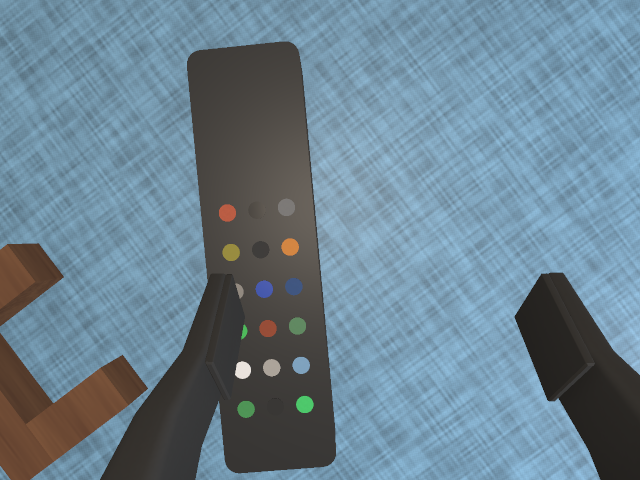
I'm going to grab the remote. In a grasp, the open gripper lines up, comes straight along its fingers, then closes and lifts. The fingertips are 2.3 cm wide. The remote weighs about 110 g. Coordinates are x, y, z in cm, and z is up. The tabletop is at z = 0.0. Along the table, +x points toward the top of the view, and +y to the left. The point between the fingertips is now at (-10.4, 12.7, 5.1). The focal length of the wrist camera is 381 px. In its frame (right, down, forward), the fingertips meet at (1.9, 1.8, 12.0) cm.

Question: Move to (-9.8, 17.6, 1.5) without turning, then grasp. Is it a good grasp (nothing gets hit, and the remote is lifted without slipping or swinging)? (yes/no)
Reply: yes

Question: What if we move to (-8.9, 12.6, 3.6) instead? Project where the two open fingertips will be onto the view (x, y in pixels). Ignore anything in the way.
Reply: (252, 247) and (507, 245)
